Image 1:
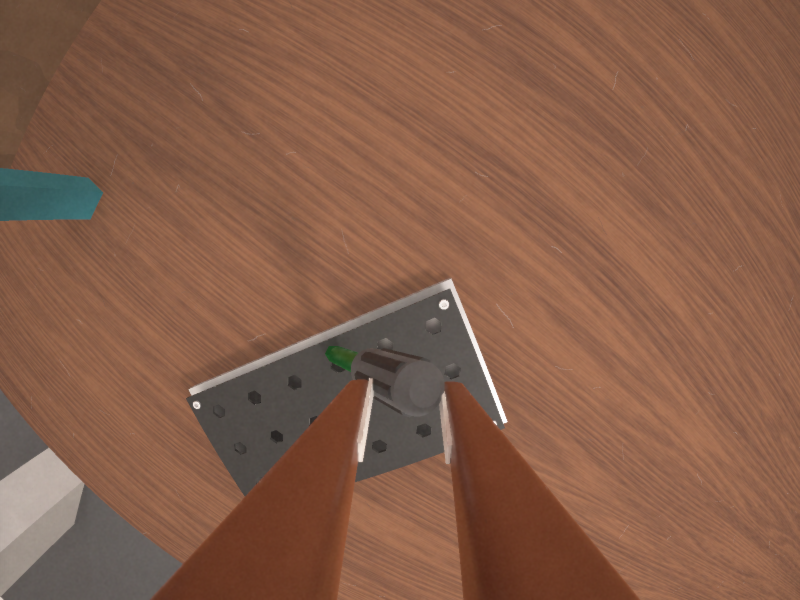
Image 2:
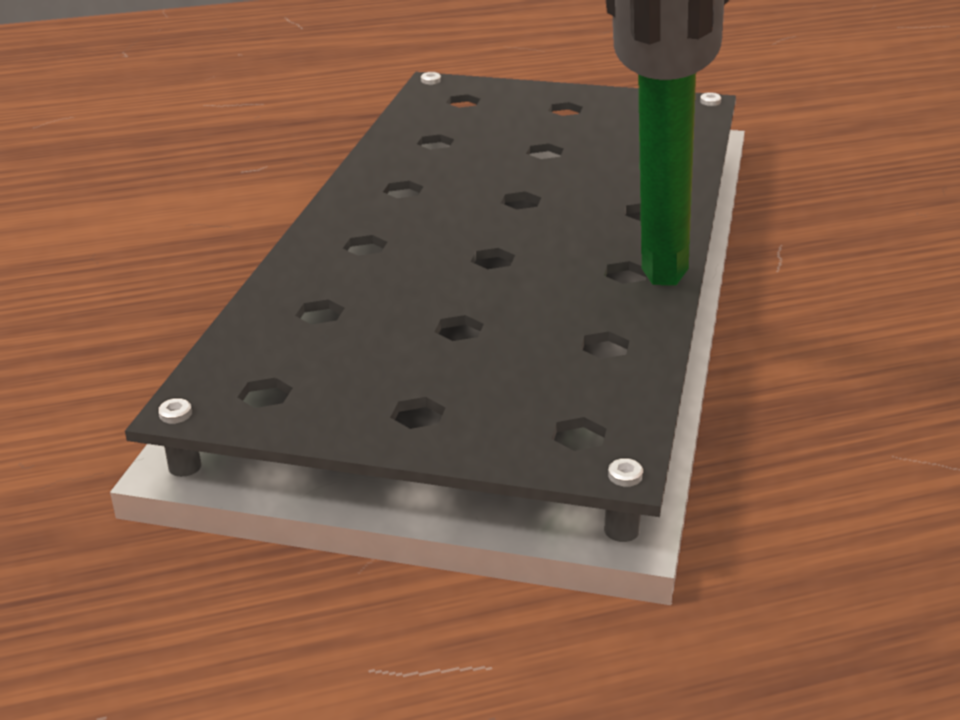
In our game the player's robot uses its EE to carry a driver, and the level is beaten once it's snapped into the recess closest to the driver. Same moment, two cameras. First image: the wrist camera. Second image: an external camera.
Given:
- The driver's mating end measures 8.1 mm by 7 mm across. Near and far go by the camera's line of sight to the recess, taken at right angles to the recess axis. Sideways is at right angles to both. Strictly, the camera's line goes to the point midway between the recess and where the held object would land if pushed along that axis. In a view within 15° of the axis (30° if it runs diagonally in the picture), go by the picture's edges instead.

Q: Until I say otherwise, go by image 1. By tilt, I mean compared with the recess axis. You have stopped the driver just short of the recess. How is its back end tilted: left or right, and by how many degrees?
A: Right, 16°
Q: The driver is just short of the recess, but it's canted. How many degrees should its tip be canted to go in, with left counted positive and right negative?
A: -16°
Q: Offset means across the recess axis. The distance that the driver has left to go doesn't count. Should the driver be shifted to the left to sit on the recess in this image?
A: No
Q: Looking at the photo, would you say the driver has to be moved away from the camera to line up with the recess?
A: Yes
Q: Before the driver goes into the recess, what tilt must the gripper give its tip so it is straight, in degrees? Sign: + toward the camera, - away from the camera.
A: +22°
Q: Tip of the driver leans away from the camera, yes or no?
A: Yes
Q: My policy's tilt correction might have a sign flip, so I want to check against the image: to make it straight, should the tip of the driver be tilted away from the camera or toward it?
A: The tip should be tilted toward the camera.
